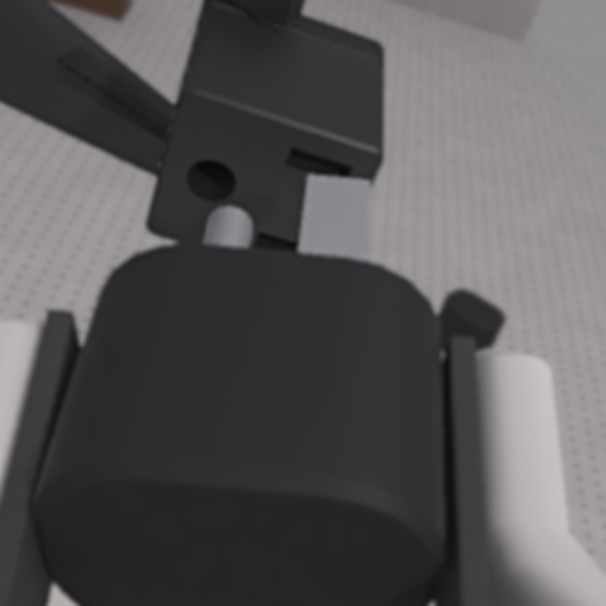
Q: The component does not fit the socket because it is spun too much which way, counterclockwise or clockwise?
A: counterclockwise
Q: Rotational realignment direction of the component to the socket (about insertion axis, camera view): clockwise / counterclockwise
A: clockwise
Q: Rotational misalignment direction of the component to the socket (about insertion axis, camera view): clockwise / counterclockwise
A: counterclockwise
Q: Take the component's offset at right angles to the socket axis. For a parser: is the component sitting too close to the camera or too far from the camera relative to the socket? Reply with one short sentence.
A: It is too close to the camera.
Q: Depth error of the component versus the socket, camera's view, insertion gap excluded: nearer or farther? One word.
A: nearer
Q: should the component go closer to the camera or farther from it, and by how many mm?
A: farther from the camera, 5.1 mm
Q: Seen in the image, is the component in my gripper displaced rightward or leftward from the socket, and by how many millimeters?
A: Rightward, 3.3 mm
